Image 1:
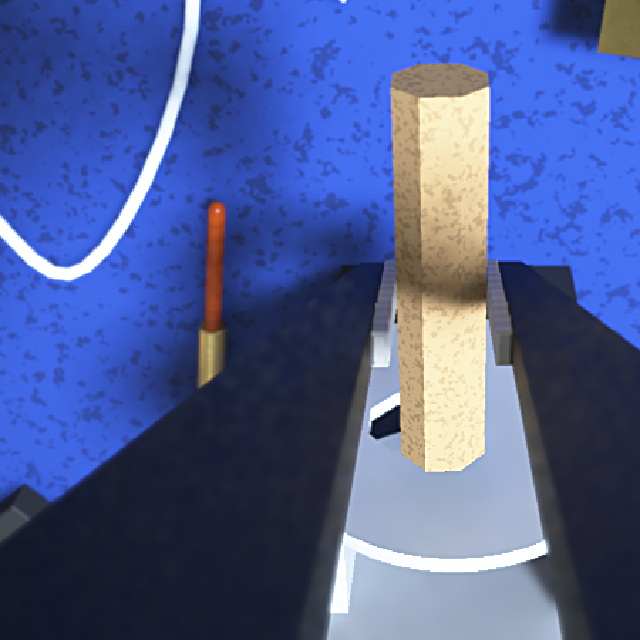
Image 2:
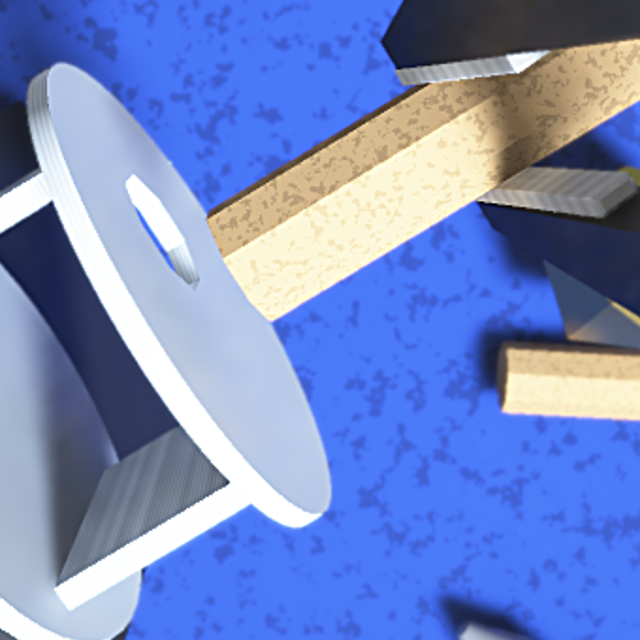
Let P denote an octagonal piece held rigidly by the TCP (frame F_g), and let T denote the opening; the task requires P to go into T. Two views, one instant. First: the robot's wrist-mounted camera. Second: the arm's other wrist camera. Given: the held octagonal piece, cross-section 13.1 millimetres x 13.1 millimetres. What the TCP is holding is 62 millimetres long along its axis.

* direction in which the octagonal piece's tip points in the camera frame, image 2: [-0.85, 0.52, 0.04]
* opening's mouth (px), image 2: [163, 232]
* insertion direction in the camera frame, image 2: [-0.85, 0.52, 0.04]
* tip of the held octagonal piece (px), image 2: [239, 265]
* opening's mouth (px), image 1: [411, 421]
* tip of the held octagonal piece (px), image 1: [442, 441]
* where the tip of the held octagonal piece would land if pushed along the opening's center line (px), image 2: [177, 302]
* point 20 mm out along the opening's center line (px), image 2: [306, 145]
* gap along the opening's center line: 8.0 mm
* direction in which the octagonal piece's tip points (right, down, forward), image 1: [0.00, 0.92, 0.40]

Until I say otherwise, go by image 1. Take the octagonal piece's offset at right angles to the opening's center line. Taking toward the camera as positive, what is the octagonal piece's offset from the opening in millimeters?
14.3 mm

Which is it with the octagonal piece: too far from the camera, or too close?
Too close to the camera, 14.3 mm.
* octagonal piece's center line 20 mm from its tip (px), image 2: [396, 170]

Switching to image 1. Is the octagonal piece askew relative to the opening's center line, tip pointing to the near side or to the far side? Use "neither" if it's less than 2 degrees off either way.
neither
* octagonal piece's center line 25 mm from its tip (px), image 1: [441, 311]
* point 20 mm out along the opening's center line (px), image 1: [409, 328]
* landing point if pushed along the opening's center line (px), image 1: [442, 479]
